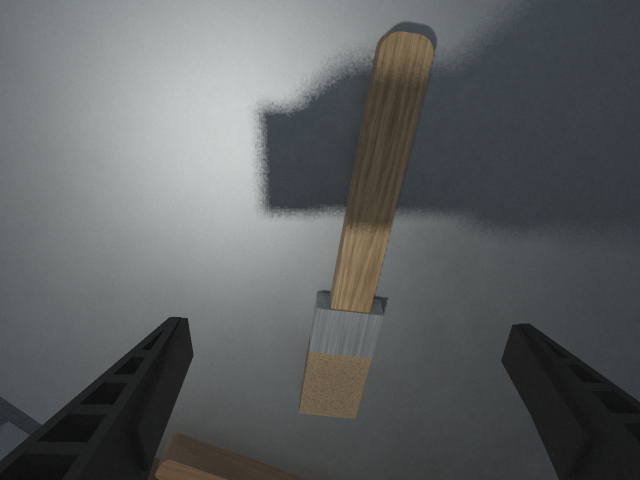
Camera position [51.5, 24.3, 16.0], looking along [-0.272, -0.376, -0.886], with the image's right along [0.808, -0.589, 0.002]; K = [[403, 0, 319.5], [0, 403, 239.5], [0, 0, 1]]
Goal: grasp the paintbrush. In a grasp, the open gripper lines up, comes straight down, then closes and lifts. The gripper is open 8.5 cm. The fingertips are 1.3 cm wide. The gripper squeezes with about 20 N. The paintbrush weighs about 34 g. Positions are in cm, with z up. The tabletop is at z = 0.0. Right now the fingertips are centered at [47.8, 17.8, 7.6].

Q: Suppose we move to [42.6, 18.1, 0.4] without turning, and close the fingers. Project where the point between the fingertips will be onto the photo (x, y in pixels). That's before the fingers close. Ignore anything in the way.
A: [241, 281]

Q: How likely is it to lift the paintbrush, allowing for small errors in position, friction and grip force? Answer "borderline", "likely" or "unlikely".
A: unlikely
